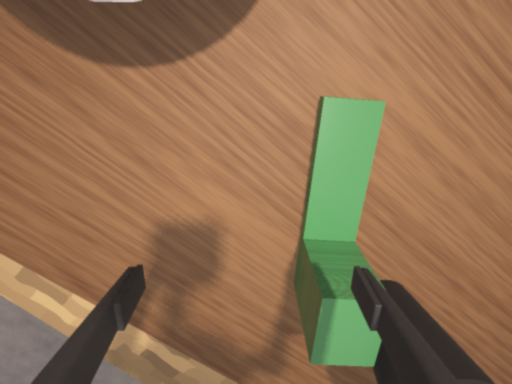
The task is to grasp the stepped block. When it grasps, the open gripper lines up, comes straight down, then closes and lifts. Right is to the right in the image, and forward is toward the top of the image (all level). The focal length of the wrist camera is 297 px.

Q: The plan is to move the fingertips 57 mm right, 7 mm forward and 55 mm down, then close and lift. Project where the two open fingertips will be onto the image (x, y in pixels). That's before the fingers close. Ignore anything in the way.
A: [273, 205] and [419, 206]

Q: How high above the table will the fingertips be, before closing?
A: 37 mm

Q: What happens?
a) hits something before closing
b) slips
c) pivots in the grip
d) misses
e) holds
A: d
